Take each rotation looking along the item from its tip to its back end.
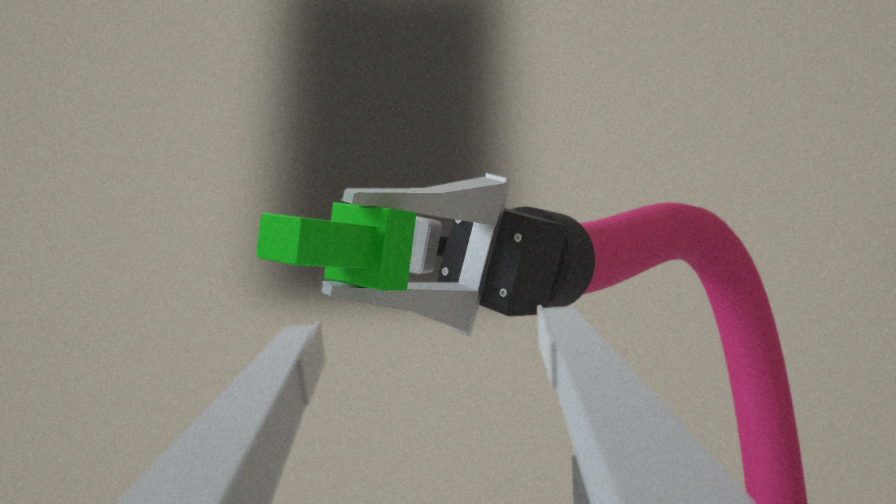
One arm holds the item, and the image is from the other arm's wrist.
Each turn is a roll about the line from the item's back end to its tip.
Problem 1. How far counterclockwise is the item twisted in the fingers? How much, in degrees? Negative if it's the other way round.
9
